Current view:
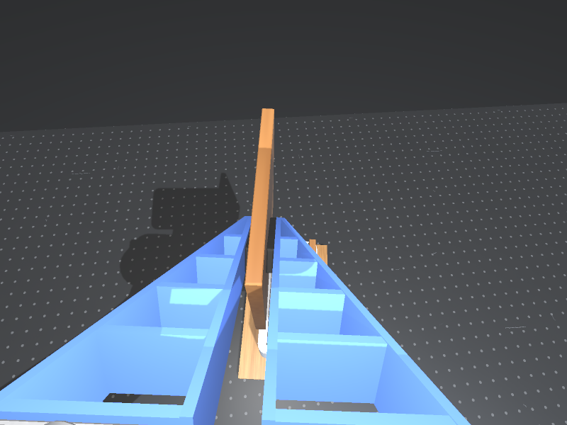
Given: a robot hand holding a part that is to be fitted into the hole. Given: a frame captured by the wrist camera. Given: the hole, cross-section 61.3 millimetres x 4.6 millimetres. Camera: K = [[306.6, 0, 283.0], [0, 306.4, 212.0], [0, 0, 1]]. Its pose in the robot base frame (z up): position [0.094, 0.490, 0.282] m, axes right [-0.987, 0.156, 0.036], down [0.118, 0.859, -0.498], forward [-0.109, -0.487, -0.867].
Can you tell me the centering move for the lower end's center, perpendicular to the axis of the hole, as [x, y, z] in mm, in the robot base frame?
[-4.3, -2.7, 0.0]
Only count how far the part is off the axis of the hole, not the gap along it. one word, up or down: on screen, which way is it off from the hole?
down
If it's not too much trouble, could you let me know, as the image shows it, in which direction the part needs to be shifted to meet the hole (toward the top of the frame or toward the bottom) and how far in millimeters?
Toward the top of the frame, 3.3 mm
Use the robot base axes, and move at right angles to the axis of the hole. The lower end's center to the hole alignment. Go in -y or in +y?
-y
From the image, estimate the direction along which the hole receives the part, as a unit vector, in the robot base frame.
[0.00, 0.00, -1.00]
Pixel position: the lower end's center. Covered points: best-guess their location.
x=265, y=260
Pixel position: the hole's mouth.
x=272, y=298
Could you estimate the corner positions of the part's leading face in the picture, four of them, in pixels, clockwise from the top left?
x=265, y=205, x=273, y=205, x=265, y=329, x=255, y=329
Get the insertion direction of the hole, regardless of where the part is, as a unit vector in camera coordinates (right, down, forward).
[-0.04, 0.50, 0.87]
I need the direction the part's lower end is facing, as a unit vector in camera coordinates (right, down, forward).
[-0.04, 0.50, 0.87]
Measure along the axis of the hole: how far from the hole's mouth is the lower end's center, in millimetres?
Can't tell exactly from nearly end-on: roughly 78 to 102 mm. A side view would settle it.
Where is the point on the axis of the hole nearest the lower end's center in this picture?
x=273, y=254
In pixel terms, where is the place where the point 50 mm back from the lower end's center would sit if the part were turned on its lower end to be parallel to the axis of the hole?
x=263, y=205
